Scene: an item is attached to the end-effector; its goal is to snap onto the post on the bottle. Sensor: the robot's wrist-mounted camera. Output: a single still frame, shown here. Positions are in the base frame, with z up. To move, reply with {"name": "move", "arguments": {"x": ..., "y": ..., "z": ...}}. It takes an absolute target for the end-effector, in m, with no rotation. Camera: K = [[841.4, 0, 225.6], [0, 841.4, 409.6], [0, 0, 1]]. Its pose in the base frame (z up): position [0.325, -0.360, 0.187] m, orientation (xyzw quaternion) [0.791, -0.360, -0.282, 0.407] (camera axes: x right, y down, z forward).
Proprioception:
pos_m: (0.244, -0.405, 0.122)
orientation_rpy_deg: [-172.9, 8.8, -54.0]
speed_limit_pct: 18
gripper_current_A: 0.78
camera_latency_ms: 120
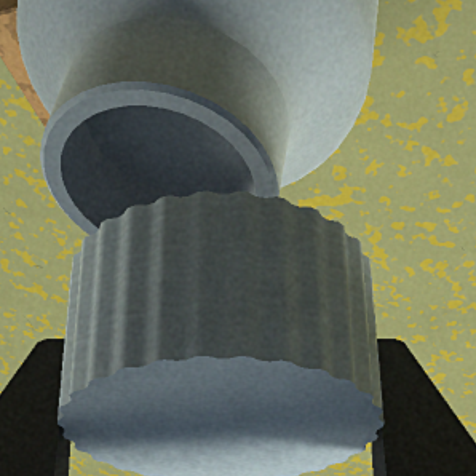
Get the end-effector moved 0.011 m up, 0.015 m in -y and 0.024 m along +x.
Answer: {"name": "move", "arguments": {"x": 0.268, "y": -0.420, "z": 0.133}}
